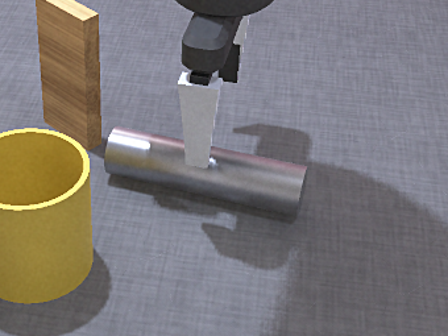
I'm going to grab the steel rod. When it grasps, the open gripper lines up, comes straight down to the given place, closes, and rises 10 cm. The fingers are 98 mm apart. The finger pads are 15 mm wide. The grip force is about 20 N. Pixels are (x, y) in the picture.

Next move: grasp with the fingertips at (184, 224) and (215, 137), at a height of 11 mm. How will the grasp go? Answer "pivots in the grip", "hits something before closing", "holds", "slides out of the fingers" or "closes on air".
holds
